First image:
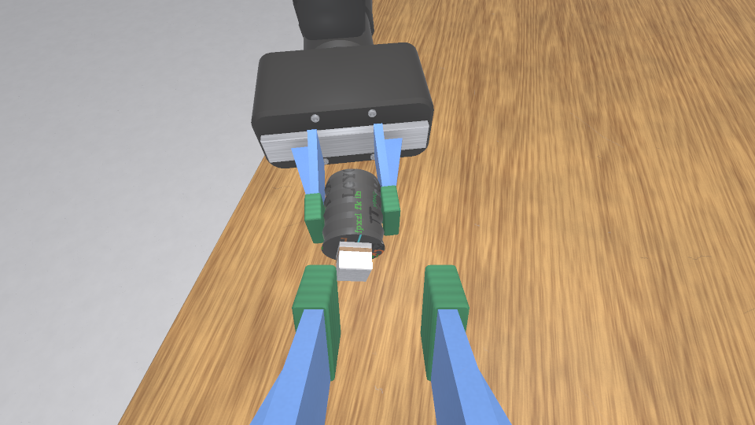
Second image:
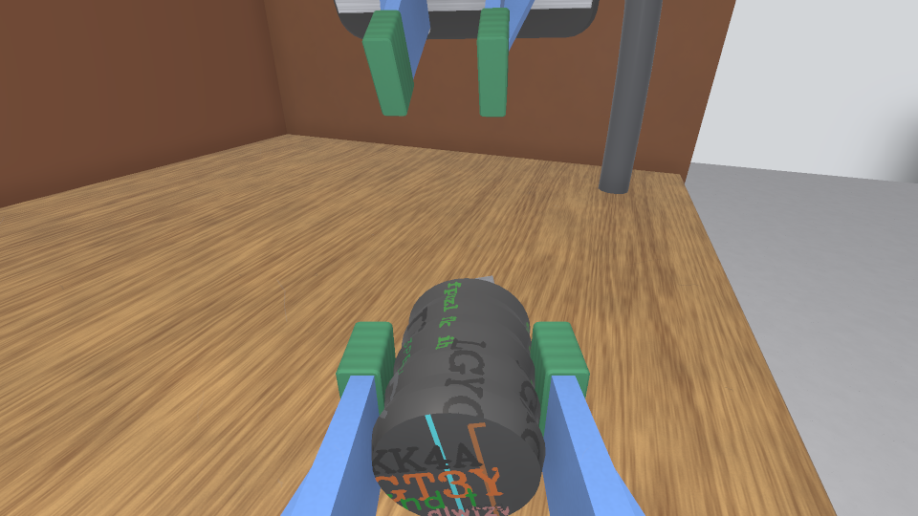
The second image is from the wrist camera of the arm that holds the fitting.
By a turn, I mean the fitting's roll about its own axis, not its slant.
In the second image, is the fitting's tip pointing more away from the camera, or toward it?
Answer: away
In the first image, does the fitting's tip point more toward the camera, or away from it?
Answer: toward
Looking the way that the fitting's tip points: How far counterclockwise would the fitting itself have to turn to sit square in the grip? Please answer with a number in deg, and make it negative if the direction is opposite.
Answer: -13
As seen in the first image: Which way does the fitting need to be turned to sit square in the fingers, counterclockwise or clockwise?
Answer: counterclockwise
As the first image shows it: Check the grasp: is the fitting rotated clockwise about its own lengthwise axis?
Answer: yes
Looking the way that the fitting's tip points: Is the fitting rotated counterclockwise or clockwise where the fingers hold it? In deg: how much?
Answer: counterclockwise, 13 degrees
